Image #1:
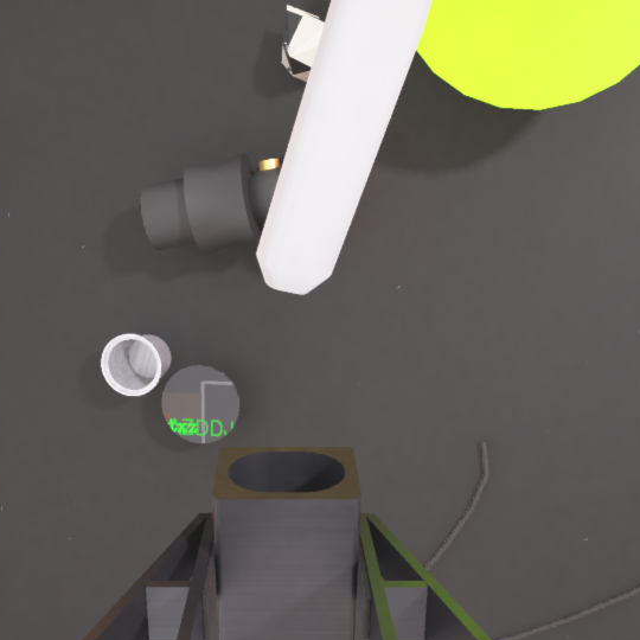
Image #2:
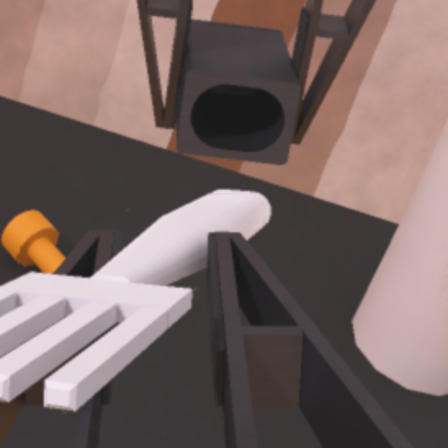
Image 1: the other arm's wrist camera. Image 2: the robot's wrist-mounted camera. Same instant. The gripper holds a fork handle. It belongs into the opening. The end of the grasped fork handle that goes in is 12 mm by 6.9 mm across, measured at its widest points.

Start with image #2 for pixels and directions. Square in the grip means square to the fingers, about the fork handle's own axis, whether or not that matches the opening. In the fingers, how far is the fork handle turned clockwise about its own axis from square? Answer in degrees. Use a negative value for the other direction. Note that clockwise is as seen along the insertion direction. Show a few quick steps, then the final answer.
Across its leading end, its midline runs from (240, 218) to (242, 196)
Square in the fingers, that would run from (241, 218) to (241, 196)
So it's rolled about 2° clockwise
Answer: 2

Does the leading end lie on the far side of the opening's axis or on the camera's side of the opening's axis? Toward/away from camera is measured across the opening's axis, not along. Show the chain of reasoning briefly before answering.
Image #2: leading end at (241, 207), opening at (237, 118)
Image #1: leading end at (286, 284), opening at (286, 471)
Let g be the gap along the axis, d the offset away from image #2's camera, and s the offset to the right in image #2
s ≈ -1.6 mm
In image #2 it looks 16.0 mm out along the axis: 0.36 g + 0.93 d + 0.01 s = 16.0
In image #1 it looks 29.0 mm out along the axis: 0.88 g + 0.45 d - 0.13 s = 29.0
Solving: g = 29.8 mm, d = 5.7 mm
Answer: far side

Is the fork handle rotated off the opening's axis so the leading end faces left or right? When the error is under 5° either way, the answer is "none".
right

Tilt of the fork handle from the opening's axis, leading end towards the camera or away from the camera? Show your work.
Leading end at (241, 207)
50 mm back along its center line: (174, 249)
If it were straight, that would be at (262, 364)
The difference has a component of 110.5 px towards the camera
At about 6.36 px/mm, that's 110.5 / 6.36 = 17.4 mm
Its rear end leans asin(17.4 / 50) = 20° that way, so its leading end points away from the camera
Answer: away
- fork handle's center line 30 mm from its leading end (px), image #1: (351, 93)
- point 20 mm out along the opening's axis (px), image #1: (286, 356)
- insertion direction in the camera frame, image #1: [0.00, 0.90, 0.43]
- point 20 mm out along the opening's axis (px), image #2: (243, 156)
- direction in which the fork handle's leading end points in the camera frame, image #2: [0.24, -0.04, 0.97]
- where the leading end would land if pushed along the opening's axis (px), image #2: (233, 144)
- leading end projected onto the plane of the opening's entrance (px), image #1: (286, 455)
